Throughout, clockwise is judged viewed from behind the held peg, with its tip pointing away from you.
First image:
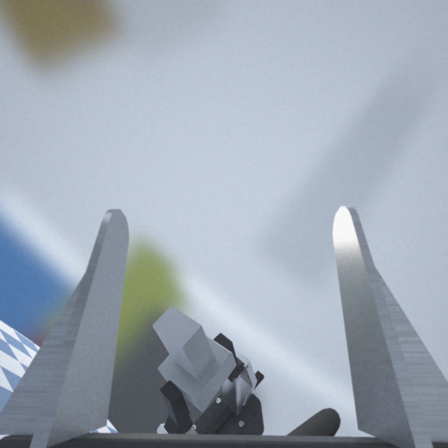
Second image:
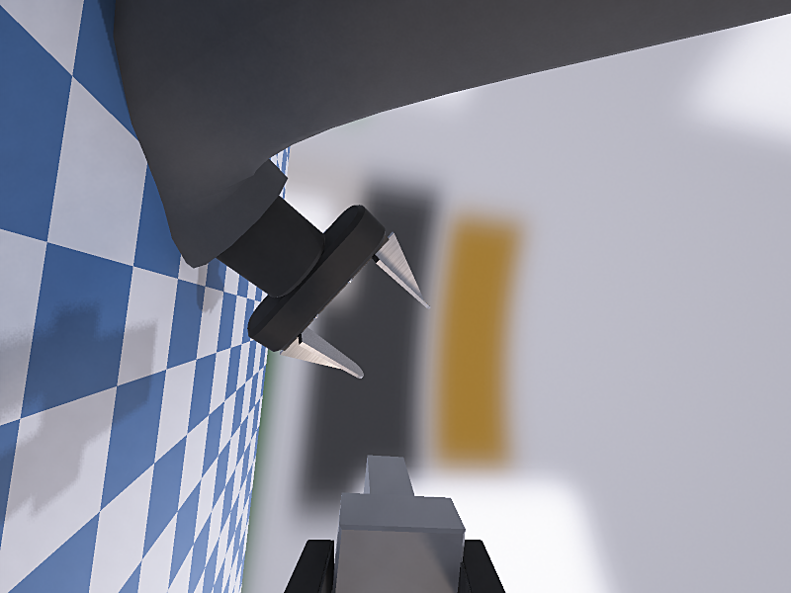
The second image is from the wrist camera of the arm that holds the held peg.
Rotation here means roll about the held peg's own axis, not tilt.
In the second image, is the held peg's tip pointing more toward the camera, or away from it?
Away
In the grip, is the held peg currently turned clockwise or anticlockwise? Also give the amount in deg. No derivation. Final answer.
Clockwise, 6°
